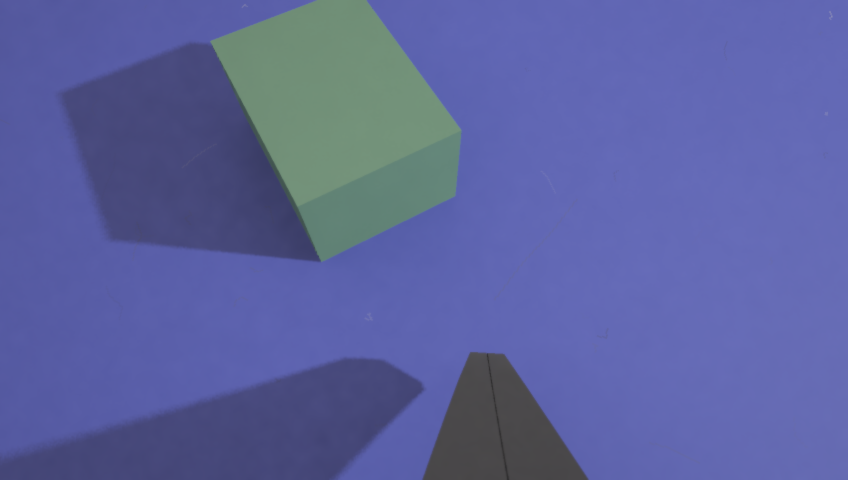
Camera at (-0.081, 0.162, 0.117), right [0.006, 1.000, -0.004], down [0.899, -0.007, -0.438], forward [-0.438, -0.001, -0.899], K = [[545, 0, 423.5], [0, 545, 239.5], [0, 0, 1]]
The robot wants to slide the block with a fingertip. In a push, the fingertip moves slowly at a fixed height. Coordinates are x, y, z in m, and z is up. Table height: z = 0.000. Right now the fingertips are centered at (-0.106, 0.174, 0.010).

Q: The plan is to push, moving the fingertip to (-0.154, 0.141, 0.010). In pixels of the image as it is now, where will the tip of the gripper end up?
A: (334, 161)

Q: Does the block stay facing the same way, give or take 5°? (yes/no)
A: no

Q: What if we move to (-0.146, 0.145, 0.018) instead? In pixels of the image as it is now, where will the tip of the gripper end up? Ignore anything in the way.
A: (346, 170)

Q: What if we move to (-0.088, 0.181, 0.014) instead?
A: (537, 464)
